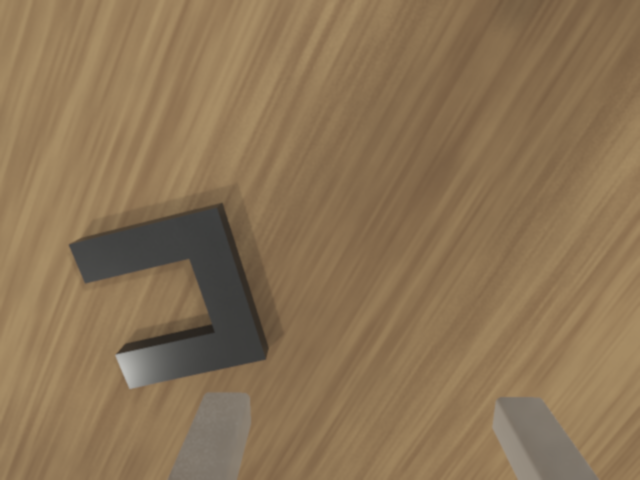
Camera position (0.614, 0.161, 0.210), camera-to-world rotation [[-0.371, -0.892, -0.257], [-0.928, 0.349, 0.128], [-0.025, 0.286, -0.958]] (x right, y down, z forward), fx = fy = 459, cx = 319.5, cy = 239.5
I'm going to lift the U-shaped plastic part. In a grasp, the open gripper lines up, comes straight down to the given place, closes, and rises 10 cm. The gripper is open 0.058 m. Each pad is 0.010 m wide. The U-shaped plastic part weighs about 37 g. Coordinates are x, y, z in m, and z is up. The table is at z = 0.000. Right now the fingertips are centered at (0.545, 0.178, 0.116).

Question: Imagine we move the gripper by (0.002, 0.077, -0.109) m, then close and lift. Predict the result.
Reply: It's held firmly, and lifts cleanly.
